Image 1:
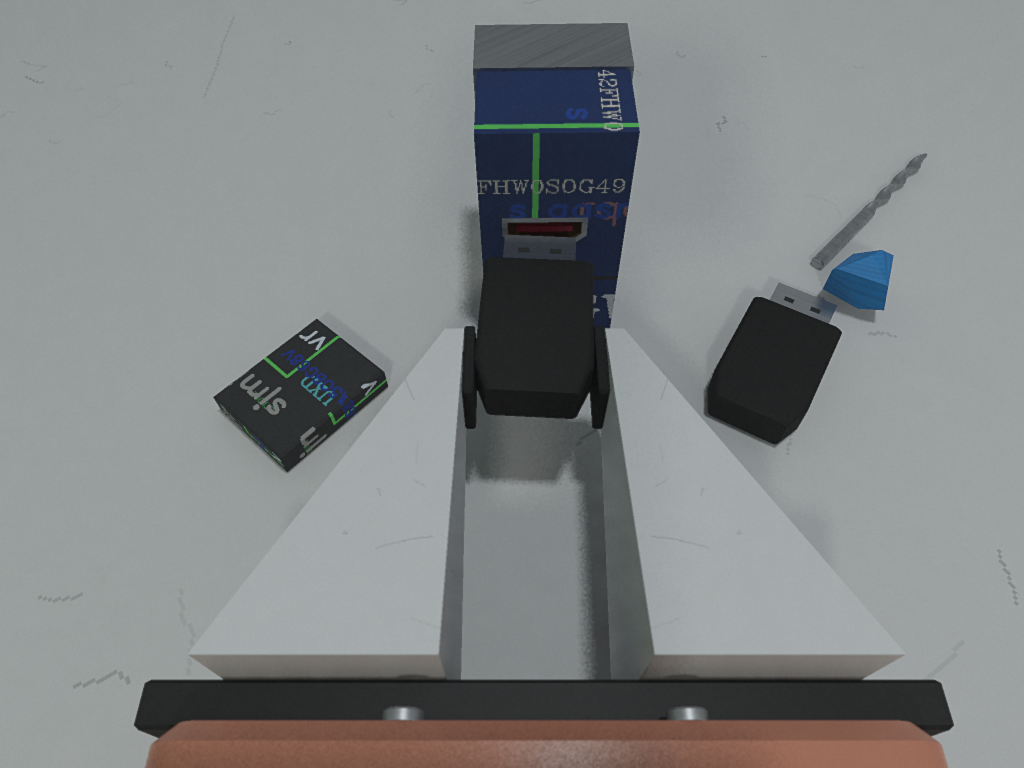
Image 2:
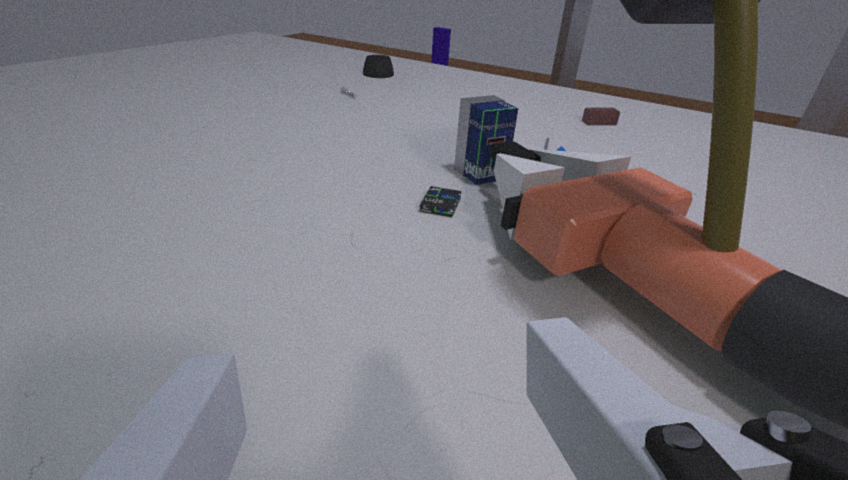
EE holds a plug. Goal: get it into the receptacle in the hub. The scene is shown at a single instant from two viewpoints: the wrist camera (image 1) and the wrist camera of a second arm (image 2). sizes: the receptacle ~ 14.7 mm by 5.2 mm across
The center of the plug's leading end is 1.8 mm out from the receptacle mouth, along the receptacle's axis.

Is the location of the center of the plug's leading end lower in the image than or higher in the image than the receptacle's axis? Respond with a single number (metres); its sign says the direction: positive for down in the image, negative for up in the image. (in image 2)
0.002
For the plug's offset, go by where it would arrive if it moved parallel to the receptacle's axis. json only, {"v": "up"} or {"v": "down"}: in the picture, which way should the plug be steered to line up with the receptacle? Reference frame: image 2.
{"v": "up"}
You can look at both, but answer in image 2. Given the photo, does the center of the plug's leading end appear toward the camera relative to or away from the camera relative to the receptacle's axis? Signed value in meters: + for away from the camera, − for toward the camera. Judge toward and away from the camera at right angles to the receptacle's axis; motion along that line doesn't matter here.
0.000
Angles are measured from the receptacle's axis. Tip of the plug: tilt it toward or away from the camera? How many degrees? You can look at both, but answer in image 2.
Toward, 3°
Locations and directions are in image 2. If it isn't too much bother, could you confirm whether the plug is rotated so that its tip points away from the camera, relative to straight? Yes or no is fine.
Yes
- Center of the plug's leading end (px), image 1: (540, 243)
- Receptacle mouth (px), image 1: (544, 231)
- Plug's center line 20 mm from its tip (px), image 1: (536, 320)
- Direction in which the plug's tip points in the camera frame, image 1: [0.06, -0.82, 0.57]
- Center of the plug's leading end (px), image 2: (496, 144)
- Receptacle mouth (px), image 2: (495, 141)
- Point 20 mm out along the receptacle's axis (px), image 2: (511, 151)
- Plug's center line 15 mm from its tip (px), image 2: (506, 151)
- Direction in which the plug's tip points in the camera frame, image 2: [-0.40, -0.50, 0.77]
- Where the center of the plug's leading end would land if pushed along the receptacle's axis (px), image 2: (494, 143)
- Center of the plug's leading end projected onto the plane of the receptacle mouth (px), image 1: (539, 237)
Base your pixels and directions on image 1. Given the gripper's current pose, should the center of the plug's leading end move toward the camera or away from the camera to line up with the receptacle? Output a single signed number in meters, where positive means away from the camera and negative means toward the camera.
-0.001
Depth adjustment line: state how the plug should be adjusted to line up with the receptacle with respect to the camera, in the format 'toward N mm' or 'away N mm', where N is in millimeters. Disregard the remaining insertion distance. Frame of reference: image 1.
toward 1 mm
